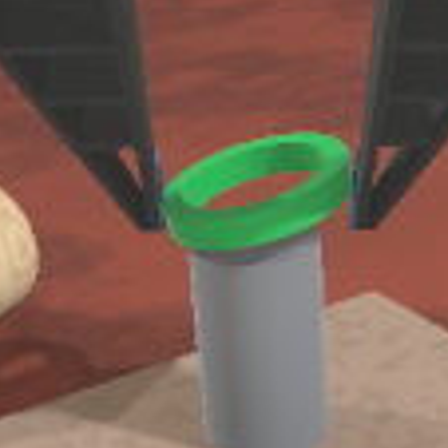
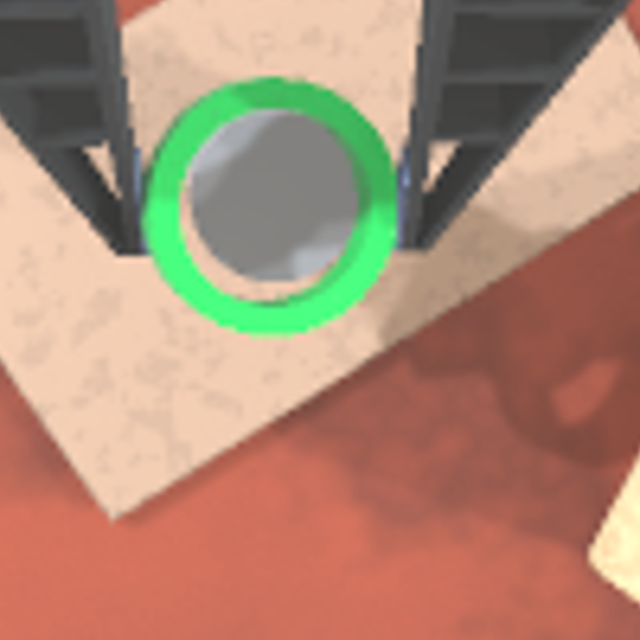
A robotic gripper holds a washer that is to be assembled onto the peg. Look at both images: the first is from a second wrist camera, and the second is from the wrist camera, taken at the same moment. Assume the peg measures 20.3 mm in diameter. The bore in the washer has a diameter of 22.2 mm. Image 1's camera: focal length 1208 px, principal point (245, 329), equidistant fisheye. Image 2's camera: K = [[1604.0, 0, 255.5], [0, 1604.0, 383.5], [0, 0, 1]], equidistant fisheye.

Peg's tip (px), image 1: (254, 238)
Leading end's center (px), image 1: (262, 204)
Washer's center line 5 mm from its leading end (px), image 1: (253, 174)
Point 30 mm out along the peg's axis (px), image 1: (240, 46)
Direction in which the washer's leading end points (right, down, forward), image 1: [0.27, 0.84, 0.47]
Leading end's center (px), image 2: (265, 204)
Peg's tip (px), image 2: (276, 197)
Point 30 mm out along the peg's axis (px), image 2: (294, 234)
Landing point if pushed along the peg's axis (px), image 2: (262, 198)
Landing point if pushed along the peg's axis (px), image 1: (264, 237)
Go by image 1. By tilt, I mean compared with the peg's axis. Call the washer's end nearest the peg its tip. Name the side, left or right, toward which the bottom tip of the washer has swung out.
right
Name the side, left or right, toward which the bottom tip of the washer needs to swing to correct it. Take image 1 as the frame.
left
